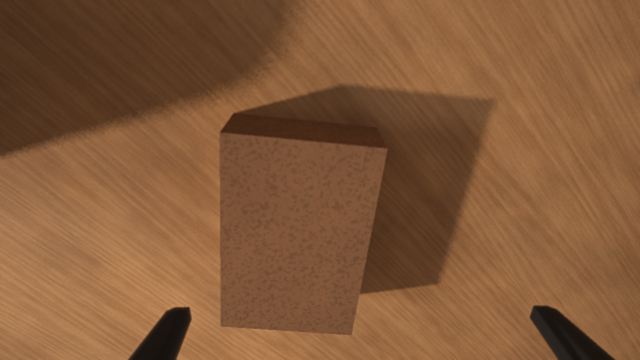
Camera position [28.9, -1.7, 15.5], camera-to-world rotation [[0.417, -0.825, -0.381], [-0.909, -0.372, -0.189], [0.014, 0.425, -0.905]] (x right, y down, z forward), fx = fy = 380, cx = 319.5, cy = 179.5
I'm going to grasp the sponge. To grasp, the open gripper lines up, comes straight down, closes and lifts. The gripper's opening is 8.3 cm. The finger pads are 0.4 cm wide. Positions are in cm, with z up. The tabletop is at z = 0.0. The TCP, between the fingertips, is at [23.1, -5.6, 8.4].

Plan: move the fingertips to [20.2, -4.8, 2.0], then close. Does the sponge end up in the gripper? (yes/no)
yes

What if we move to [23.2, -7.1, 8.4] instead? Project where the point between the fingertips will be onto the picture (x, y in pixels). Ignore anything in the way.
[418, 327]

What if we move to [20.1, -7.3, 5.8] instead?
[355, 329]

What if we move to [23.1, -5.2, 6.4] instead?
[342, 256]

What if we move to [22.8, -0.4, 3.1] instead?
[209, 159]

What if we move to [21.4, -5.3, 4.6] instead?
[320, 262]
